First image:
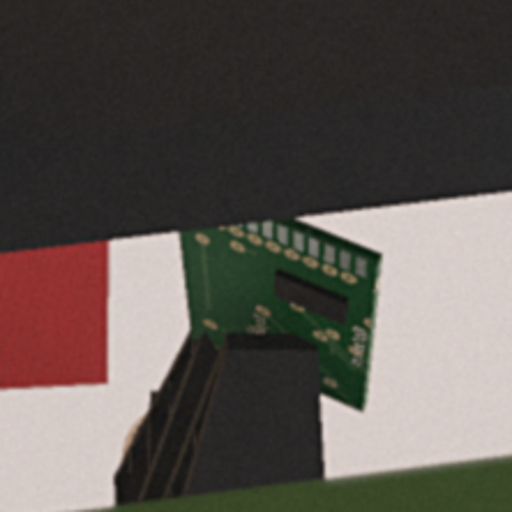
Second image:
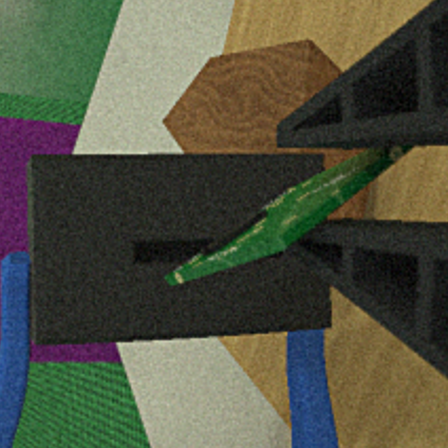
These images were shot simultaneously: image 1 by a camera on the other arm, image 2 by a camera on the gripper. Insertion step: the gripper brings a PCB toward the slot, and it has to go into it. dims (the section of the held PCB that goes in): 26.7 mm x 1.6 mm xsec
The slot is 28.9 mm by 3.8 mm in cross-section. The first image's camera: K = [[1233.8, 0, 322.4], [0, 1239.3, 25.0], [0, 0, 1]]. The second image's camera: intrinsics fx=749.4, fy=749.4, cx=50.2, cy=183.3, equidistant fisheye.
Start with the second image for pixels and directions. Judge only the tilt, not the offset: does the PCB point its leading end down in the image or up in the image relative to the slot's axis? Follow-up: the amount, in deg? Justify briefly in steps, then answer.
Leading end at (233, 235)
30 mm back along its center line: (327, 194)
If it were straight, that would be at (315, 222)
The difference has a component of 25.5 px up in the image
At about 8.35 px/mm, that's 25.5 / 8.35 = 3.1 mm
Its rear end leans asin(3.1 / 30) = 6° that way, so its leading end points down in the image
Answer: down, 6°

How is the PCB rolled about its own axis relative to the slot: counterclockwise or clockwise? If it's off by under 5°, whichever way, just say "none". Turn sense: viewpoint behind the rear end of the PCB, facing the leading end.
counterclockwise

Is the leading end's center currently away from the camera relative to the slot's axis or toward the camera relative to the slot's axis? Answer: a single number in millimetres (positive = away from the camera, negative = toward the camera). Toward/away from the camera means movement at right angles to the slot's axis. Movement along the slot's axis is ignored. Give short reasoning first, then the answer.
The second image: leading end at (233, 235), slot at (211, 249)
The first image: leading end at (275, 215), slot at (237, 113)
Let g be the gap along the axis, d the offset away from the second image's camera, and s the offset downward in the second image
s ≈ -1.9 mm
In the second image it looks 3.6 mm out along the axis: 0.31 g + 0.95 d + 0.02 s = 3.6
In the first image it looks 12.3 mm out along the axis: 0.7 g - 0.1 d + 0.71 s = 12.3
Solving: g = 19.2 mm, d = -2.4 mm
Answer: -2.4

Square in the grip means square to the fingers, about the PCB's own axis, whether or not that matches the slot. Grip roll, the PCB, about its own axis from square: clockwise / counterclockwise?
counterclockwise

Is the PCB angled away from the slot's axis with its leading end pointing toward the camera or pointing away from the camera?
toward

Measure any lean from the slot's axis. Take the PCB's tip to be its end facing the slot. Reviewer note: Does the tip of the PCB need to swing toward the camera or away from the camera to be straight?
The tip needs to swing 4° away from the camera.
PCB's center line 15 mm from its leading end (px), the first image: (276, 282)
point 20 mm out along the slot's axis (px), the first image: (255, 233)
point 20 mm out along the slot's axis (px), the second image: (250, 245)
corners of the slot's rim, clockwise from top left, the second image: (134, 241), (283, 236), (284, 257), (134, 262)
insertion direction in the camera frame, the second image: [-0.10, 0.12, 0.99]
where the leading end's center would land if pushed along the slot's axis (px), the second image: (198, 240)
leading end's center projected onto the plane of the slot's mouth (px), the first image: (260, 99)
